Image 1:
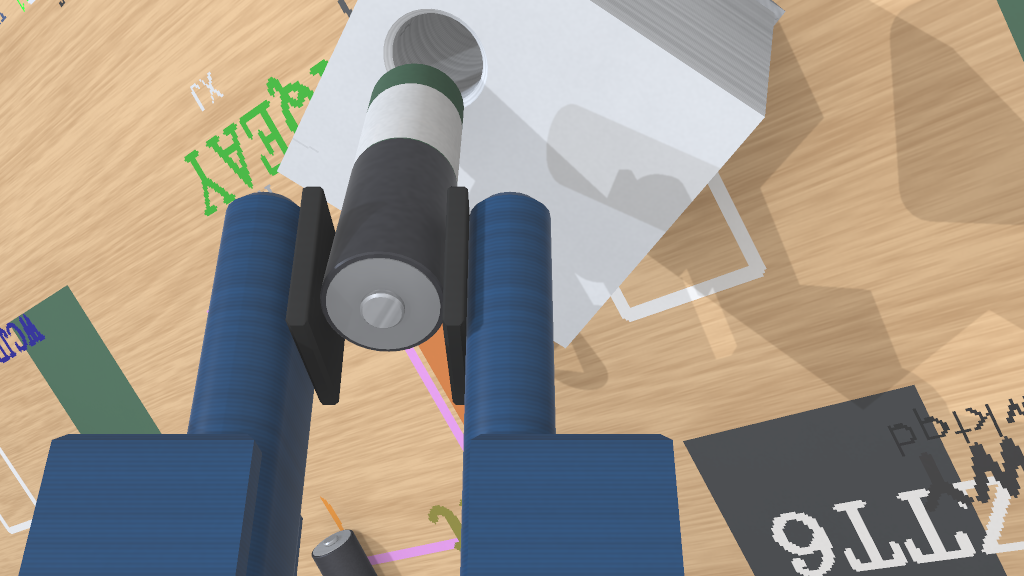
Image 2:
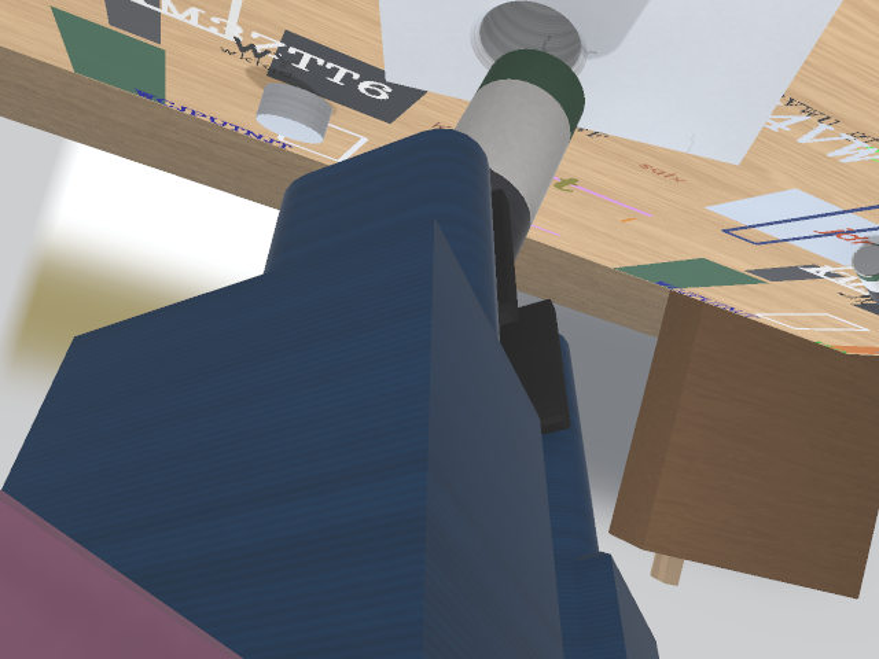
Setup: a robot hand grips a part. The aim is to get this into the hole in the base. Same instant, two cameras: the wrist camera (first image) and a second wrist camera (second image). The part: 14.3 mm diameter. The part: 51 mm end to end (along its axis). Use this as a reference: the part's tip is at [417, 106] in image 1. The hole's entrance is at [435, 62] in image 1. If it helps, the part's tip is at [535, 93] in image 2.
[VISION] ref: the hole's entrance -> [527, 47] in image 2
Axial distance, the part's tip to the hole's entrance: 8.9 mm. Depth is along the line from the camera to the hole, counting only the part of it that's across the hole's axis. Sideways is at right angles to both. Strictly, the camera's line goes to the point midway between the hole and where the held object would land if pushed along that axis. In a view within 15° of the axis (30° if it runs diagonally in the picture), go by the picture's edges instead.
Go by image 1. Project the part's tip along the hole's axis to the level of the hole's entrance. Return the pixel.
[435, 82]
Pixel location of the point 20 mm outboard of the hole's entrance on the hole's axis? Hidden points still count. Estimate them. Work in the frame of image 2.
[493, 159]
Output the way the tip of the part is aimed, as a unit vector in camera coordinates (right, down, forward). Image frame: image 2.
[0.38, -0.75, 0.54]
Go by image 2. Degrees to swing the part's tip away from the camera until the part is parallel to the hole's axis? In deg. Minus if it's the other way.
-12
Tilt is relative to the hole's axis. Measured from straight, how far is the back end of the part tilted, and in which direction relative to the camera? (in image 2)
12°, toward the camera
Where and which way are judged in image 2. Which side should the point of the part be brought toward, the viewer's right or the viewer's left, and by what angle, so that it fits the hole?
The viewer's left, 8°
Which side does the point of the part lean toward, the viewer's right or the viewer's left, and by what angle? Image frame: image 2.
The viewer's right, 8°
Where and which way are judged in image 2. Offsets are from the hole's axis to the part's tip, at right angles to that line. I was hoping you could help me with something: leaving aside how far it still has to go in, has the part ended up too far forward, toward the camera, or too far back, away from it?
forward
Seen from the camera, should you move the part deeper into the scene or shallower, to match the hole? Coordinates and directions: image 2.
Deeper
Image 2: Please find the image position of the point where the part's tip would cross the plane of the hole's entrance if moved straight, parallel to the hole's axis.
[549, 44]
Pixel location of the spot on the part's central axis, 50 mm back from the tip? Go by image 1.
[383, 305]
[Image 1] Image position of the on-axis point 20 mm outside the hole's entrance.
[392, 117]
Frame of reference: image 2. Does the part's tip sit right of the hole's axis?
Yes
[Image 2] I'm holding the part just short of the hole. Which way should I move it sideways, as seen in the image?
Left.
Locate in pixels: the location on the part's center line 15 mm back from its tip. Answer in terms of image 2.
[499, 162]
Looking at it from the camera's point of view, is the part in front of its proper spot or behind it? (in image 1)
behind
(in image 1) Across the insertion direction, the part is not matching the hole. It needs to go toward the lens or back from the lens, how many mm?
Toward the lens, 2.9 mm.
